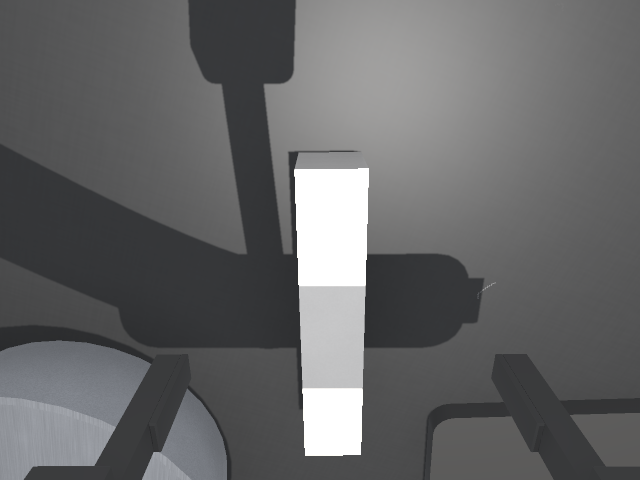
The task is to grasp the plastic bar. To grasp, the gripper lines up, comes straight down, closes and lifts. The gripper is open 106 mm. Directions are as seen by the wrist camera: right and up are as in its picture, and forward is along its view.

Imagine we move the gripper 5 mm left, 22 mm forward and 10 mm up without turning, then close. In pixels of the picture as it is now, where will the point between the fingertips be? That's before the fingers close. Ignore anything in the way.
(325, 324)

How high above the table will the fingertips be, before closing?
25 mm

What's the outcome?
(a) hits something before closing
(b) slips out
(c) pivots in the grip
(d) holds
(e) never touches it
d

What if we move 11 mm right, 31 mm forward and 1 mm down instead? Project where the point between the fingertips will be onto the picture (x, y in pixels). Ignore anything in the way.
(363, 346)

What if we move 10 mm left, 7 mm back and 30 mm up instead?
(311, 283)

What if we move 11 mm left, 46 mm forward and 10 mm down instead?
(311, 359)

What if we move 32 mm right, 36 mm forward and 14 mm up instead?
(410, 308)

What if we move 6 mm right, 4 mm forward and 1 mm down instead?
(358, 366)

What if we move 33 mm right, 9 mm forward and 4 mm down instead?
(428, 370)

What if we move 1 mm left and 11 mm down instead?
(337, 398)
